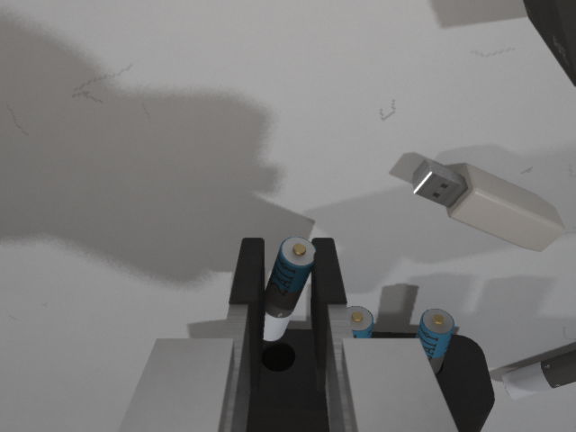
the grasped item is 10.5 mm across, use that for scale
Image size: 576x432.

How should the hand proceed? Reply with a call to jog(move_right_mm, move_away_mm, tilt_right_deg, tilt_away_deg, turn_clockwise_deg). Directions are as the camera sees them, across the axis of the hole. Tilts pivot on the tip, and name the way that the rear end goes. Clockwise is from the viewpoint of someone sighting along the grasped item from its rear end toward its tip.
jog(2.7, -2.2, -12, 8, 0)

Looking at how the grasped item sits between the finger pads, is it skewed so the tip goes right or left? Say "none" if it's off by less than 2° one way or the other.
Left

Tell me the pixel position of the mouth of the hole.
[278, 356]

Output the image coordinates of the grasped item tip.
[269, 327]

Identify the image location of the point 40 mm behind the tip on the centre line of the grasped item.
[295, 259]

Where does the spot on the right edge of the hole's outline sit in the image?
[295, 355]

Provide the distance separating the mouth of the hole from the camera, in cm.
19.8 cm

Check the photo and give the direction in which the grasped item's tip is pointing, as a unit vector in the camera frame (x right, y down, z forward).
[-0.21, 0.62, 0.75]

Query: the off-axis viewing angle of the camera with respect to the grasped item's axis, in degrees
30°

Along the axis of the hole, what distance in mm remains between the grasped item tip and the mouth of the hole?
14.1 mm

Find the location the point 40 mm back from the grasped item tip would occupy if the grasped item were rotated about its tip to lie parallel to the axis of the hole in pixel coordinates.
[265, 242]

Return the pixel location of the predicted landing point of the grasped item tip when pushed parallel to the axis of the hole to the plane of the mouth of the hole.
[270, 351]

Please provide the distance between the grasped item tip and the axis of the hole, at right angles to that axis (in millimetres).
3.5 mm

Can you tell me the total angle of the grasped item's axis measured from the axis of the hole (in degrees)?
14°
